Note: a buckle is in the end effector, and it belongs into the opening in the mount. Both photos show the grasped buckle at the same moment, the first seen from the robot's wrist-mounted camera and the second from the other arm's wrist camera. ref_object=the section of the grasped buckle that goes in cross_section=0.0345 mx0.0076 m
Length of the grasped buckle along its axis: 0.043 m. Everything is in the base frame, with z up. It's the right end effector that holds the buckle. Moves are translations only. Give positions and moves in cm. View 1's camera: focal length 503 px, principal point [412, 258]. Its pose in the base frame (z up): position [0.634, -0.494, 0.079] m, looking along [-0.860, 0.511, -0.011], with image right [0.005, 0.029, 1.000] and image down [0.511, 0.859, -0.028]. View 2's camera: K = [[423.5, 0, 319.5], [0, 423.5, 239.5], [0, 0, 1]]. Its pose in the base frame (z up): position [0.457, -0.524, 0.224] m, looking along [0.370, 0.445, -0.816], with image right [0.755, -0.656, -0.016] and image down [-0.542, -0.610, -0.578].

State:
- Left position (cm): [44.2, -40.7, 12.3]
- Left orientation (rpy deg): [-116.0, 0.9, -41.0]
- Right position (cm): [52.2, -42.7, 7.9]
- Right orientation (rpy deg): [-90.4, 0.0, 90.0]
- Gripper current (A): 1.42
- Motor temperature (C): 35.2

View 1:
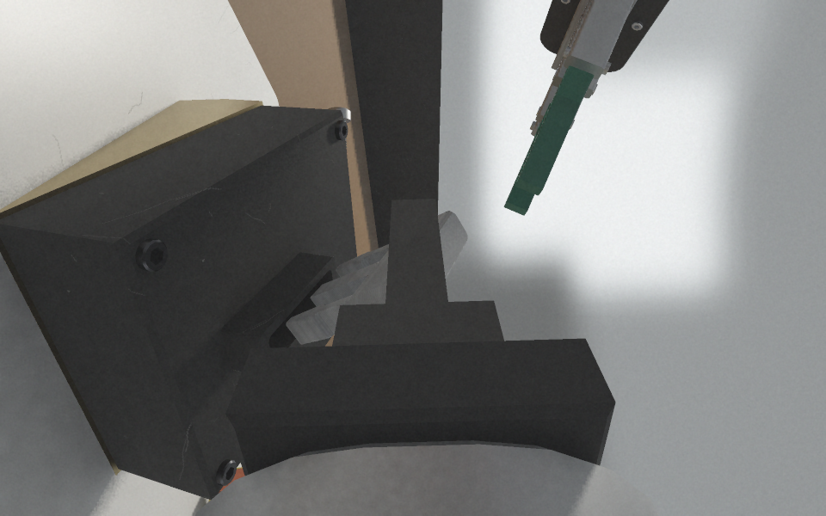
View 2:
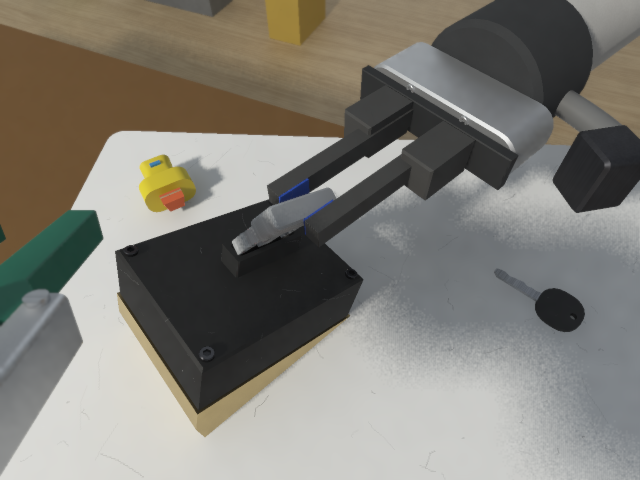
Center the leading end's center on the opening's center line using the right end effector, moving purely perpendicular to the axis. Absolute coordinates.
[52.6, -42.6, 7.8]
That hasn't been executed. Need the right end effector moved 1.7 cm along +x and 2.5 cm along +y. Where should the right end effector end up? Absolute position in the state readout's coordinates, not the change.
[53.9, -40.2, 7.9]
